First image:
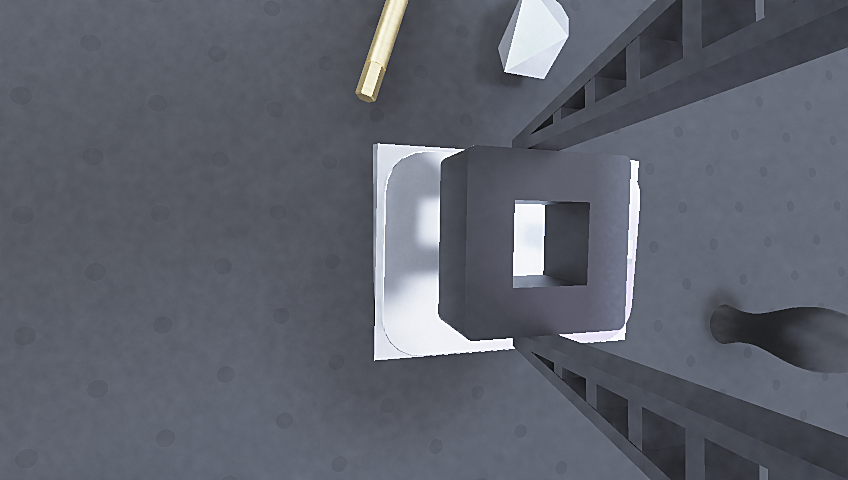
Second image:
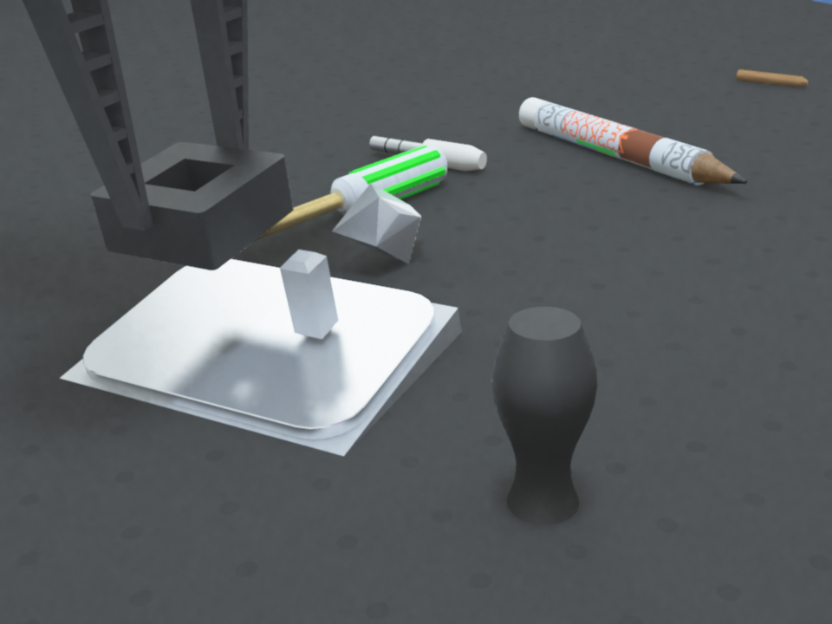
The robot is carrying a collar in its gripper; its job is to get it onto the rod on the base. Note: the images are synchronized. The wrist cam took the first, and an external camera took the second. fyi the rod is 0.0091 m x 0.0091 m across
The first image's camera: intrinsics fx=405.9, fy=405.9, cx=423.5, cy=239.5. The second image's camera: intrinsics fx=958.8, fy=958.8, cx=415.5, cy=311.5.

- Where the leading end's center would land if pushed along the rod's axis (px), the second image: x=203, y=233
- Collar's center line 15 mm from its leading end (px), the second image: x=190, y=180
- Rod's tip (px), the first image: x=624, y=249
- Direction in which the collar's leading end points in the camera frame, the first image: [-0.28, -0.05, 0.96]
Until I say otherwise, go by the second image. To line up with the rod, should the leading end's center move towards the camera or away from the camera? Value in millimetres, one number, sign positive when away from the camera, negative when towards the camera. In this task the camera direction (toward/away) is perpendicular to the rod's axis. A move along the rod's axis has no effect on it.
-25
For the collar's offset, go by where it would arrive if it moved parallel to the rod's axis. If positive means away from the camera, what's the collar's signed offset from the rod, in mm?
+25 mm
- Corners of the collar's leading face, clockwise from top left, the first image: x=440, y=157, x=581, y=165, x=576, y=312, x=437, y=321
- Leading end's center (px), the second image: x=202, y=229
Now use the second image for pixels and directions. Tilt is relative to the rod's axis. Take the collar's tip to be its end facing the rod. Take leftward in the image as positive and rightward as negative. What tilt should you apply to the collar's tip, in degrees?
-2°
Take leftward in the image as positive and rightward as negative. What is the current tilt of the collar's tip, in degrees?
2°
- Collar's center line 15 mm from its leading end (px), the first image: x=547, y=243
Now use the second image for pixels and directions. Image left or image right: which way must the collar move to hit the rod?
Image right
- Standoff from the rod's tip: 1 mm
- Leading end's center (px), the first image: x=512, y=239
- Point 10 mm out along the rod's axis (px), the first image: x=654, y=254
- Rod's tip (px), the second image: x=301, y=255
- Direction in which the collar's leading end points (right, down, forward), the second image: [0.09, 0.85, 0.52]
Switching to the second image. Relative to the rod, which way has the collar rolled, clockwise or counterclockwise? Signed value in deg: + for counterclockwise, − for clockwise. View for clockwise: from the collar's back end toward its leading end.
0
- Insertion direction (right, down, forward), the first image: [-0.28, -0.10, 0.96]
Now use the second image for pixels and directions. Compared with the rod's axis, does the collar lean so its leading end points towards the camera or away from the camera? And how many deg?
Towards, 2°
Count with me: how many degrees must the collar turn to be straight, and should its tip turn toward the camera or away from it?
2 degrees, away from the camera.
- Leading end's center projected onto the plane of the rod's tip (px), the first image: x=510, y=239
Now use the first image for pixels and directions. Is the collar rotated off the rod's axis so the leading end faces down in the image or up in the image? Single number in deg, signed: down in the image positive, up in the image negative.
3
